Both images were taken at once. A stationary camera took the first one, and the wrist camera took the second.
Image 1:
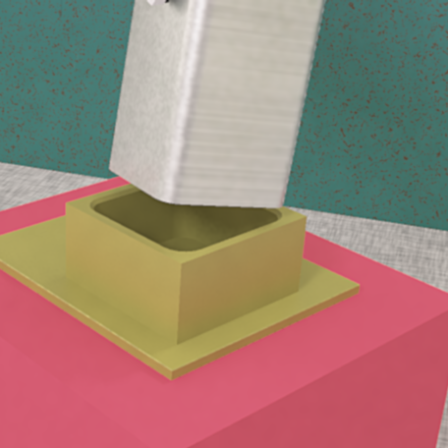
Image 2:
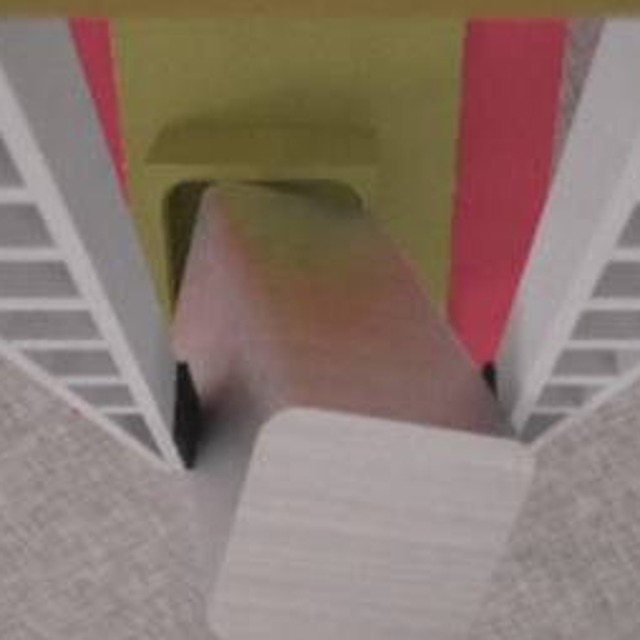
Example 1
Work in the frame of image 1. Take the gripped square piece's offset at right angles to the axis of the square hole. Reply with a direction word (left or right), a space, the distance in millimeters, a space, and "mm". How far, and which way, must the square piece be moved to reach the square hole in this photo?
left 1.9 mm
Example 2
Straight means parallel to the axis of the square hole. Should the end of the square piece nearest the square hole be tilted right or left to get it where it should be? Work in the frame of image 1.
right
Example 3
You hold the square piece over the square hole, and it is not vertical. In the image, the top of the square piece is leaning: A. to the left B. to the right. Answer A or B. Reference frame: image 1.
B
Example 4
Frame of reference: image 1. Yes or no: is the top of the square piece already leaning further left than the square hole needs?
no
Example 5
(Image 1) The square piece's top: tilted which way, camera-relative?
Away from the camera.
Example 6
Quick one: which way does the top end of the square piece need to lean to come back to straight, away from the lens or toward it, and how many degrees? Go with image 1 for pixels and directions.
Toward the lens, 10°
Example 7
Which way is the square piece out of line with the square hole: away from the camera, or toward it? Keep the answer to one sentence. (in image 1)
It is out of line away from the camera.
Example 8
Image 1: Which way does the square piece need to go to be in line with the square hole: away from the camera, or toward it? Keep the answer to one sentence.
It needs to go toward the camera.
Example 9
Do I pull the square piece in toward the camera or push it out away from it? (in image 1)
Pull it in toward the camera, 2.4 mm.
